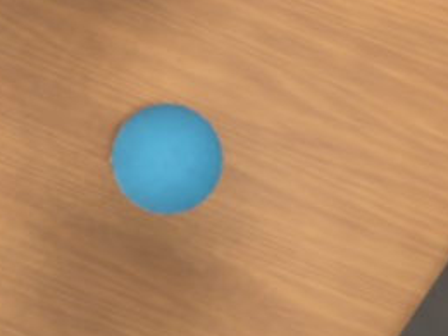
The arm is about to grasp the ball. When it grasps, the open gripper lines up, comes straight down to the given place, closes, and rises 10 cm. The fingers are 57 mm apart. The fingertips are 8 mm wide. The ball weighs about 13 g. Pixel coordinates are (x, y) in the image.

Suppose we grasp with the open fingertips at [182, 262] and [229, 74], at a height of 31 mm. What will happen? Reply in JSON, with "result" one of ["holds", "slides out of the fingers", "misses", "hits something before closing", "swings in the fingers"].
{"result": "slides out of the fingers"}
